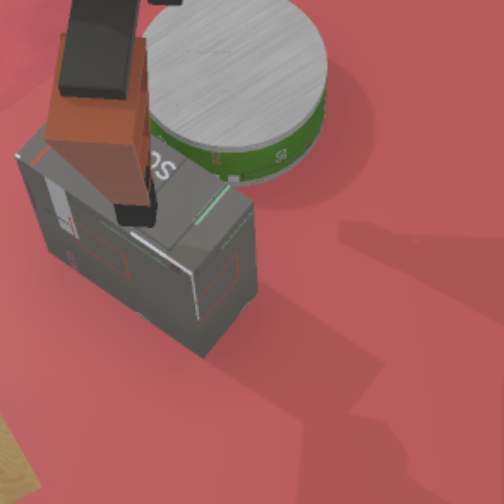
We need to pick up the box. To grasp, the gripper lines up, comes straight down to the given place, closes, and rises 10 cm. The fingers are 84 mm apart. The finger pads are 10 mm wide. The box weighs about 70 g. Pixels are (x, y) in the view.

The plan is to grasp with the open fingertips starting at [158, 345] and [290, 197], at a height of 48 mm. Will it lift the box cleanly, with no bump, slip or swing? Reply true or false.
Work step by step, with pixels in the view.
Way in: clear.
The fingers overlap it by 35 mm from their tips.
Width at the pads: 38 mm
Once gripped, the pads press on it head-on.
Weight: about 70 g
Center of mass: [143, 228], 42 mm horizontally from the middle of where it's gripped
The pads can hold that.
Answer: true
